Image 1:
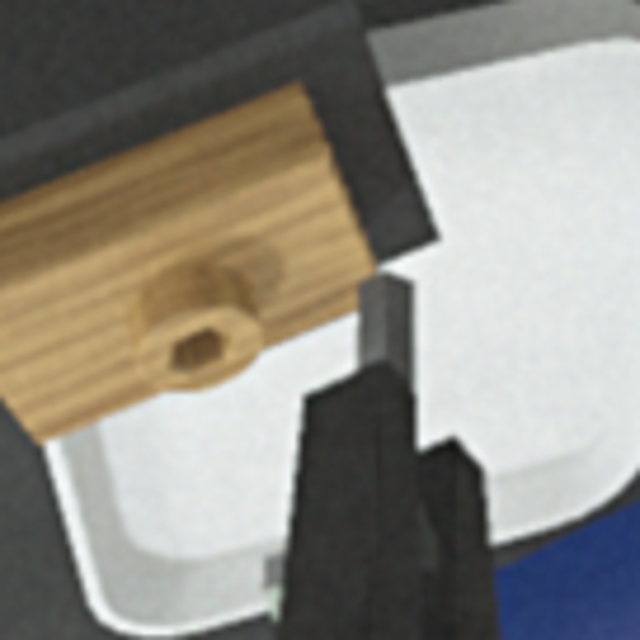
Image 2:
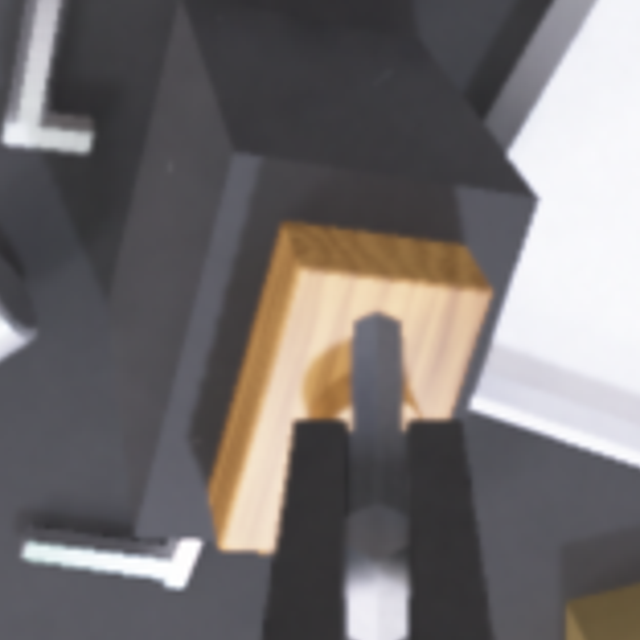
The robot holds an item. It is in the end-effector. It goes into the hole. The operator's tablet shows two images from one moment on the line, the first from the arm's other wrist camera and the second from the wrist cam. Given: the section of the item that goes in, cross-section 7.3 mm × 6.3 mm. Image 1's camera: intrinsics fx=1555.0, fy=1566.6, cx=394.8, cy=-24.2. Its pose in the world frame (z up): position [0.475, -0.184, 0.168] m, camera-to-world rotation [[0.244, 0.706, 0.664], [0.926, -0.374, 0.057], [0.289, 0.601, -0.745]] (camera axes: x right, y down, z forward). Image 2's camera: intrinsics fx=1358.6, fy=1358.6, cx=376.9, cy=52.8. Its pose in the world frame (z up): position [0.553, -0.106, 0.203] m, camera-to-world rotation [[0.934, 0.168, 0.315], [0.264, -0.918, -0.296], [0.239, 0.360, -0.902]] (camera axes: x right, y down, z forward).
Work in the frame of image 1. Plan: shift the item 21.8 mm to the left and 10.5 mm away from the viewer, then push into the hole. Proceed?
No. Swing the item's tail end 15.6° to the right and 8.6° away from the viewer, pivoting on its tip. Turn it 17.2° clockwise, as seen from its tail end. Then make that move, and push it straight in.
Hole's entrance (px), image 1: [202, 352]
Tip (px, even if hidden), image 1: [387, 290]
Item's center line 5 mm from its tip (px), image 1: [387, 324]
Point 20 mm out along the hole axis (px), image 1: [239, 500]
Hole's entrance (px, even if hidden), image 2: [373, 443]
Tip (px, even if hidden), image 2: [377, 328]
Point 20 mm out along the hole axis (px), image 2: [412, 543]
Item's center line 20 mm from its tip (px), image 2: [377, 455]
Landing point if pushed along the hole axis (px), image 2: [362, 294]
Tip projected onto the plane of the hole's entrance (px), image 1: [366, 235]
